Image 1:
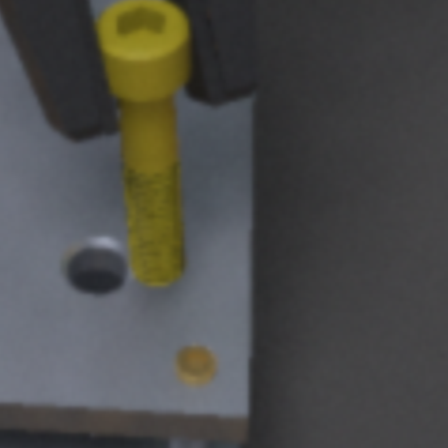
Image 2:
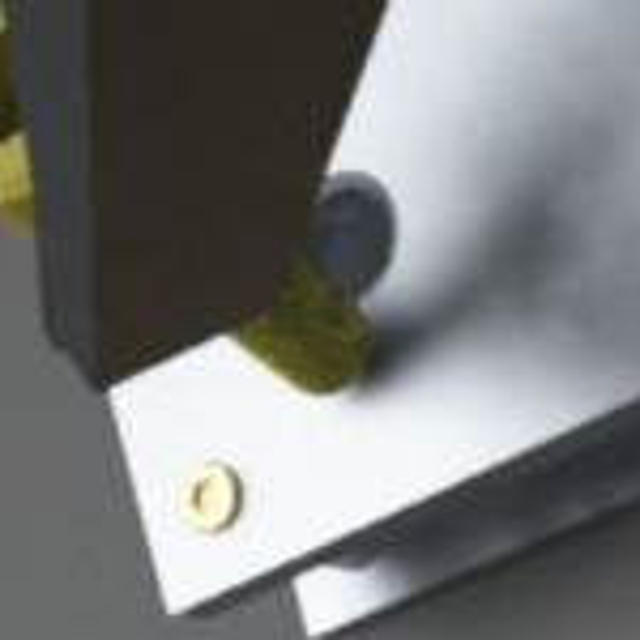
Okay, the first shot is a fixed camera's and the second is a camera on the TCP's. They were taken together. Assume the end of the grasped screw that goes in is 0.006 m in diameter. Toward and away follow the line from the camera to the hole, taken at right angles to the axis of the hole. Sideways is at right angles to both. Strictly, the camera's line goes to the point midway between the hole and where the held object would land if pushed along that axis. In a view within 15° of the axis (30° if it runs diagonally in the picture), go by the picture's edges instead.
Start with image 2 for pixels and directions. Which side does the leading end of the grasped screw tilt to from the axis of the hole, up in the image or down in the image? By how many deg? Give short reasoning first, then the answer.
Leading end at x=327, y=349
30 mm back along its center line: x=54, y=121
If it were straight, that would be at x=17, y=207
The difference has a component of 94.6 px up in the image
At about 24.48 px/mm, that's 94.6 / 24.48 = 3.9 mm
Its back end leans asin(3.9 / 30) = 7° that way, so its leading end points down in the image
Answer: 7° down

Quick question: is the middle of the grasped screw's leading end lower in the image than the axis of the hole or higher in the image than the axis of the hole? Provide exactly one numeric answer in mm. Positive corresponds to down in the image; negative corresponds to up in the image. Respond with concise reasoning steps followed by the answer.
Leading end at x=327, y=349, hole at x=338, y=242
Gap along the axis ≈ 2.3 mm
Pushed straight in, it lands at x=345, y=357
Its miss has a component of 99.6 px down in the image
Scale that way ≈ 18.18 px/mm
Offset = 99.6 / 18.18 = 5.5 mm
Answer: 5.5
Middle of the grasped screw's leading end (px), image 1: x=158, y=267
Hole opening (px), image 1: x=97, y=266
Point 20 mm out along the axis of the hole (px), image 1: x=100, y=142
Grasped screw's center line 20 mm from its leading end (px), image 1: x=148, y=127
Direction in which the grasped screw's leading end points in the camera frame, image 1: [0.07, 0.79, 0.61]
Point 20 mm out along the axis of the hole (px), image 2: x=156, y=137
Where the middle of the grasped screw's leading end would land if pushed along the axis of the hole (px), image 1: x=157, y=280

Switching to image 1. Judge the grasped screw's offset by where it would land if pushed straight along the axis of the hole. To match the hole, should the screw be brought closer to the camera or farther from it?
Farther

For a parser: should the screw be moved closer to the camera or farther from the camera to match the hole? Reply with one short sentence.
It should be moved farther from the camera.
